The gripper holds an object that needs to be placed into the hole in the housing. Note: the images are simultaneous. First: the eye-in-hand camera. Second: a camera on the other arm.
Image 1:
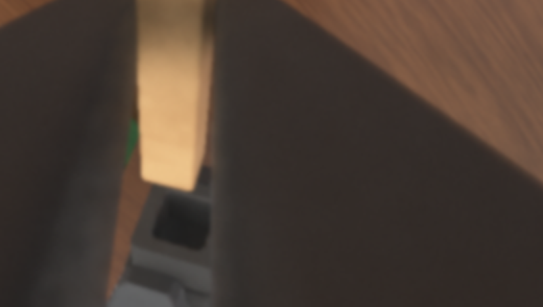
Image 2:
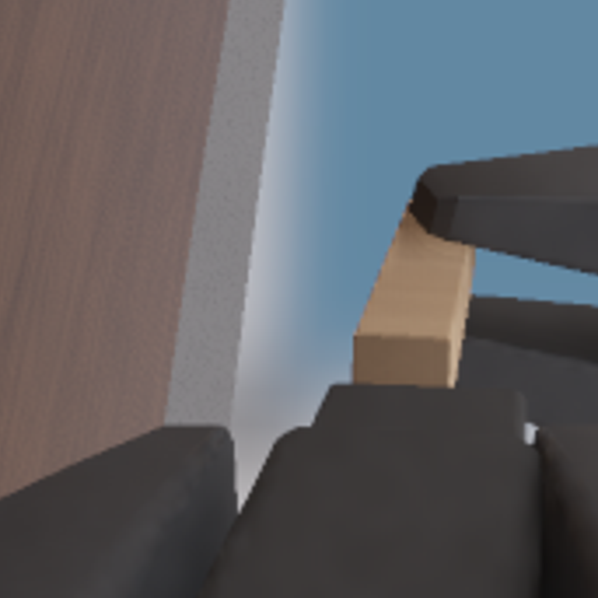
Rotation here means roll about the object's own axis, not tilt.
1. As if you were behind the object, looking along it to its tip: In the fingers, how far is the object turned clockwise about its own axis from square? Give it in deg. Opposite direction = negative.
+13
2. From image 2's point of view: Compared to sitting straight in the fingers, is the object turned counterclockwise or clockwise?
counterclockwise
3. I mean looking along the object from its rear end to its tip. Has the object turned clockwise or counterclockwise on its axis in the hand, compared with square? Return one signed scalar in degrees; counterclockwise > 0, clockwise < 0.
-13
